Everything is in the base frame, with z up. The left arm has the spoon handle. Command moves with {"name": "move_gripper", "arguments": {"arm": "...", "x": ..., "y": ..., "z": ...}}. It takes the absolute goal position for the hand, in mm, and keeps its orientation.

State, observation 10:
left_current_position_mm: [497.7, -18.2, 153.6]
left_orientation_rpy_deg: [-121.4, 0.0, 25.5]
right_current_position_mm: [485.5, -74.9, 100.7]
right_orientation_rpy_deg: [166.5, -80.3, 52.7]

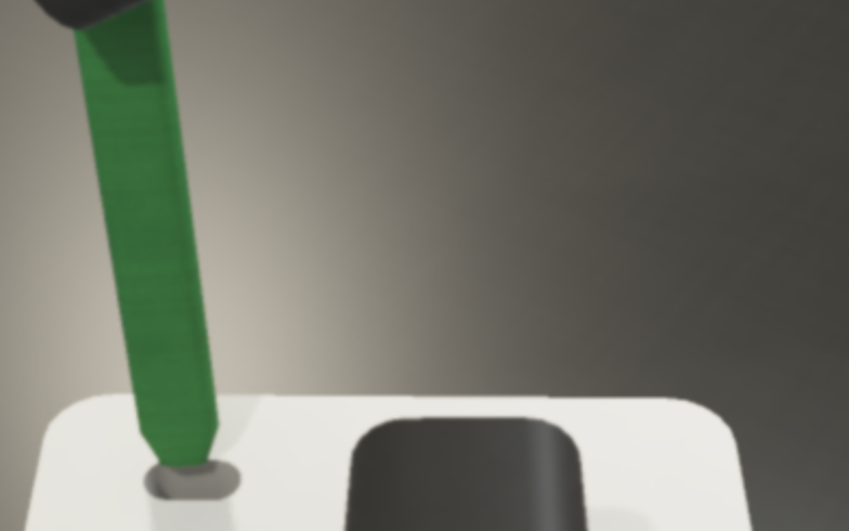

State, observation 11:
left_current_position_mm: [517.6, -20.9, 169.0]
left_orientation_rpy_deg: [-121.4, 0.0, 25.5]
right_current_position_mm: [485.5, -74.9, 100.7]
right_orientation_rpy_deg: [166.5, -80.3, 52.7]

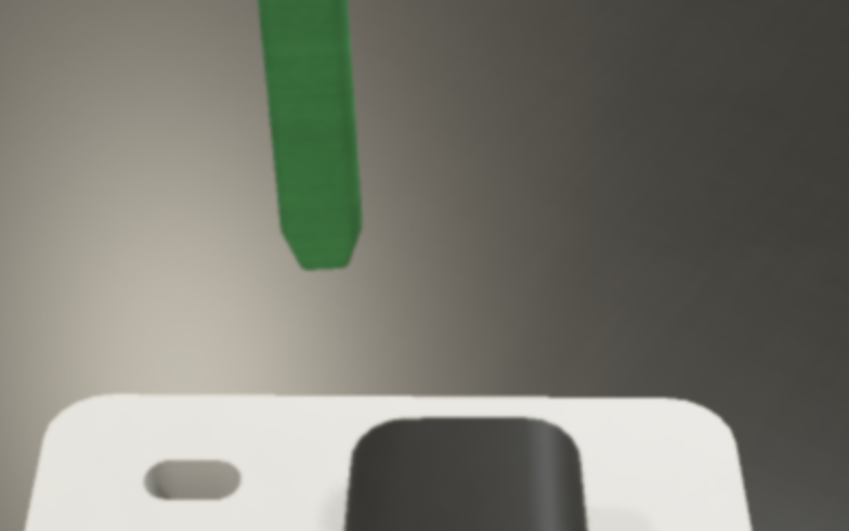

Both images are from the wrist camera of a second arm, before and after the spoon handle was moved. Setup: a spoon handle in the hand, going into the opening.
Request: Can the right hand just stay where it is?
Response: {"name": "move_gripper", "arguments": {"arm": "right", "x": 485.5, "y": -74.9, "z": 100.7}}
